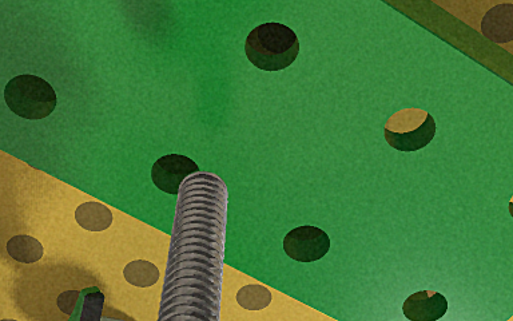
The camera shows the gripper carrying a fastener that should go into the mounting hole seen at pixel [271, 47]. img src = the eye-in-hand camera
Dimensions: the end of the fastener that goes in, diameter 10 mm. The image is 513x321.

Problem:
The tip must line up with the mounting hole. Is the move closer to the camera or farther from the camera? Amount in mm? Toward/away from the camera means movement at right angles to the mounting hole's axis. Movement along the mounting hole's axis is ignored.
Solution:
26 mm closer
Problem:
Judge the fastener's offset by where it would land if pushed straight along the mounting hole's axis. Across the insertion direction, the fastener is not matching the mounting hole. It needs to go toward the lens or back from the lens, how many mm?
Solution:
Toward the lens, 26 mm.
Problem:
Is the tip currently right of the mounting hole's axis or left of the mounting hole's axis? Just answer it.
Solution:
Left
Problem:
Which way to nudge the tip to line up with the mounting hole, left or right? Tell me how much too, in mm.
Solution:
13 mm right
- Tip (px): (203, 189)
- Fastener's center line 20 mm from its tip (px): (195, 264)
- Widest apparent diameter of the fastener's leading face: 48 px
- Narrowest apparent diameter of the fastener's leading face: 38 px
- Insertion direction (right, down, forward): [0.01, -0.40, 0.92]
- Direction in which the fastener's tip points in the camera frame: [0.01, -0.40, 0.92]
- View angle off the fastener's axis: 39°
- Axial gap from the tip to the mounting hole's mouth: 14 mm
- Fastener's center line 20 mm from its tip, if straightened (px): (195, 264)
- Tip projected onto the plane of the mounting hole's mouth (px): (208, 147)
